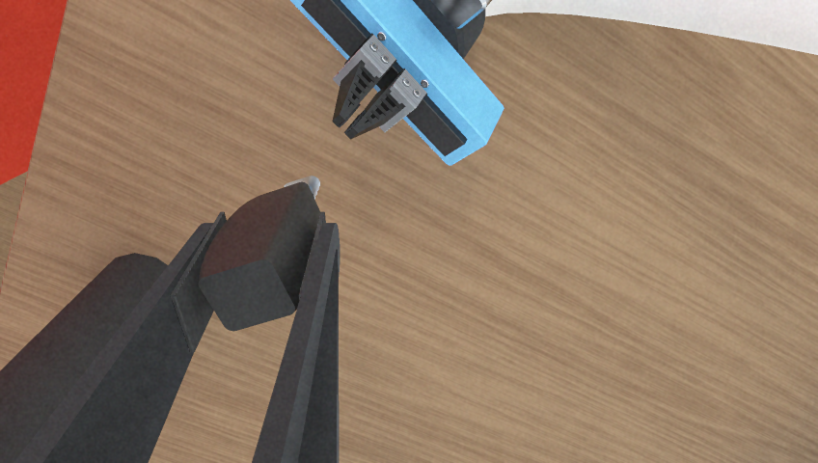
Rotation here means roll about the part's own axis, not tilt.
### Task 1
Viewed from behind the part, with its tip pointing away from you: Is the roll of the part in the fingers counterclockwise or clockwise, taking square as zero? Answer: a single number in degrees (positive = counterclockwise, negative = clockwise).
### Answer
19
